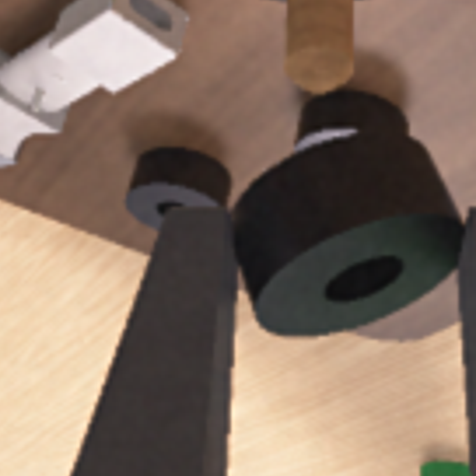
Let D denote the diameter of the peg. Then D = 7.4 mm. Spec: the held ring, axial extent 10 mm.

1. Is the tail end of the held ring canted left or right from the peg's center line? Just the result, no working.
Right
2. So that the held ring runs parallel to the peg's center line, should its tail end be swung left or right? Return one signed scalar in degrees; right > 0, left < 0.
-19.6
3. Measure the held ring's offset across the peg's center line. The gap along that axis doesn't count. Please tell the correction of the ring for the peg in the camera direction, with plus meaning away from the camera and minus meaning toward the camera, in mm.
-5.4 mm
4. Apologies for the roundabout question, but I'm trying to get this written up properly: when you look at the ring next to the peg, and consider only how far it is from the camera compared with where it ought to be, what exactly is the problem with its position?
It's too far from the camera
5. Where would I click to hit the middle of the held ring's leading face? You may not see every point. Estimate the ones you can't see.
[331, 196]
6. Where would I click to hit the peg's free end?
[318, 81]
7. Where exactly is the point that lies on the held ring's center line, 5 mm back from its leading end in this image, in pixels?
[347, 238]
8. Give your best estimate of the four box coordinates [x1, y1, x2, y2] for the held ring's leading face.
[227, 128, 430, 256]
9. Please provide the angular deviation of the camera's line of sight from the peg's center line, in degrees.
53.0°
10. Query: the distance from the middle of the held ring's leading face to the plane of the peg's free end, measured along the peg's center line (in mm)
10.7 mm
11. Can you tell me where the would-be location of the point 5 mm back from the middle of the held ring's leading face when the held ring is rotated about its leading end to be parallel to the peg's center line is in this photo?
[330, 240]
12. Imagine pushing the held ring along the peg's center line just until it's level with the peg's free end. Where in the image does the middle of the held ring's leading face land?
[331, 111]
